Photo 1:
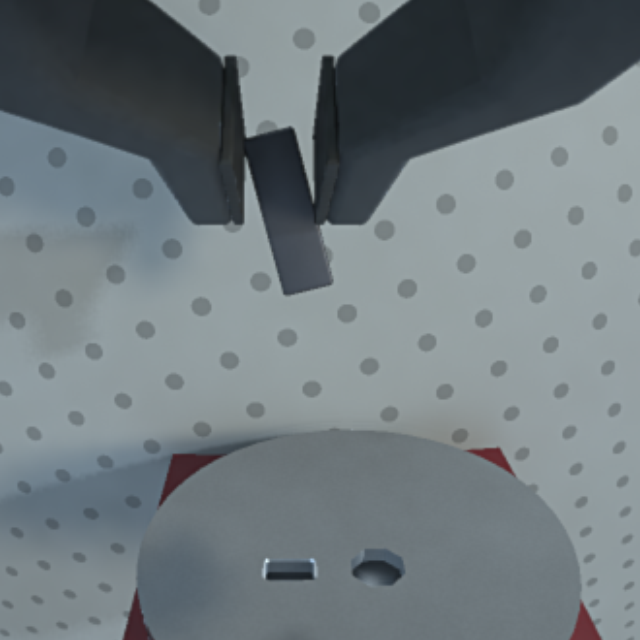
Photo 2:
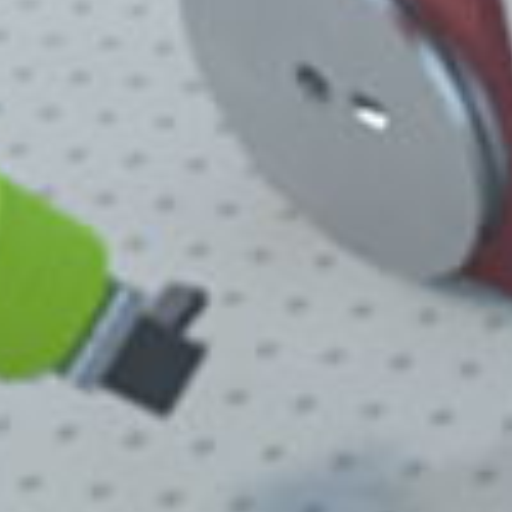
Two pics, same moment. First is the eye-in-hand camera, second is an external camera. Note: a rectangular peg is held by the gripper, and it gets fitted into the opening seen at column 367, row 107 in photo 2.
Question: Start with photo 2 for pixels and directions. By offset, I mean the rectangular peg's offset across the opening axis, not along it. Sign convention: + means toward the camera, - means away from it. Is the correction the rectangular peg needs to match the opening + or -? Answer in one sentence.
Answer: The correction is +.
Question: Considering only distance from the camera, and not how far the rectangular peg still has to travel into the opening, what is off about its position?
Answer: It is too far from the camera
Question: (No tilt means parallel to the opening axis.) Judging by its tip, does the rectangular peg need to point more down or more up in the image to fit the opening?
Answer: down
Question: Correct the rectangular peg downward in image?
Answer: No
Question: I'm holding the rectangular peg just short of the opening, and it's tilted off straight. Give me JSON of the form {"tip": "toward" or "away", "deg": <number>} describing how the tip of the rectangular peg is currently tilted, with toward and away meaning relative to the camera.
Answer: {"tip": "away", "deg": 10}
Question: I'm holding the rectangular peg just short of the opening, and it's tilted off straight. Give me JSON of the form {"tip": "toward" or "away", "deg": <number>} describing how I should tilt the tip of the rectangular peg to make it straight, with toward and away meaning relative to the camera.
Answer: {"tip": "toward", "deg": 10}
